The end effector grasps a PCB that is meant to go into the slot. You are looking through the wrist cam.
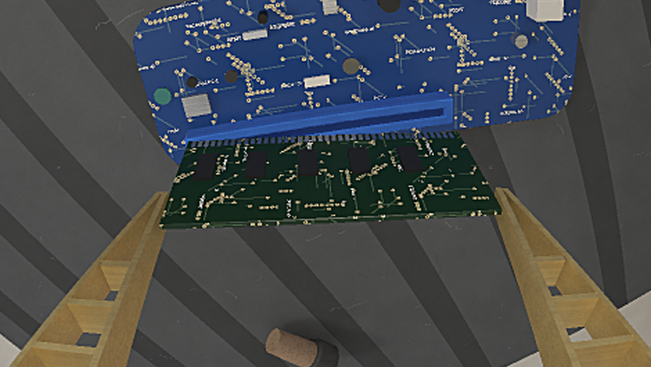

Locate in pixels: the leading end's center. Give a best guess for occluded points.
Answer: [324, 137]
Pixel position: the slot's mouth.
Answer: [320, 130]
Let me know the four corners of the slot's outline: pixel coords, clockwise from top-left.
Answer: [197, 146], [442, 109], [442, 116], [199, 153]
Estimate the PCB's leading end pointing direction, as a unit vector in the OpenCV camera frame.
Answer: [-0.07, -0.57, 0.82]
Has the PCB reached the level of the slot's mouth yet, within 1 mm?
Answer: no
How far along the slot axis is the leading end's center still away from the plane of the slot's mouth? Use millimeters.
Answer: 13.1 mm
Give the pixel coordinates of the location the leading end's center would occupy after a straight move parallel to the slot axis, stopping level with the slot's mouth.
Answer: [321, 118]
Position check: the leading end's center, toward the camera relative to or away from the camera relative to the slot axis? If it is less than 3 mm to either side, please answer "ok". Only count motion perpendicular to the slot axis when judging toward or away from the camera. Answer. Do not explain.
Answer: toward
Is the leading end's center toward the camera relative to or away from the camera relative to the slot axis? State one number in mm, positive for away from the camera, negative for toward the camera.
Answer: -4.2
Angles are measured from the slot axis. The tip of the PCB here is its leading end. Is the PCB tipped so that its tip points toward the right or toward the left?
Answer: Its tip points toward the right.
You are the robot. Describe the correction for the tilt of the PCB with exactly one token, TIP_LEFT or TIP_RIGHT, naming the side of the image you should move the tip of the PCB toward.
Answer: TIP_LEFT
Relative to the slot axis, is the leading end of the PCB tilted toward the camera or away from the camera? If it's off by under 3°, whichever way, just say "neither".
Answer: neither
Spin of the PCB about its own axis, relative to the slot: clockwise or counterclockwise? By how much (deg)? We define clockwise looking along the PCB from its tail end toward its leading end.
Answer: clockwise, 6°
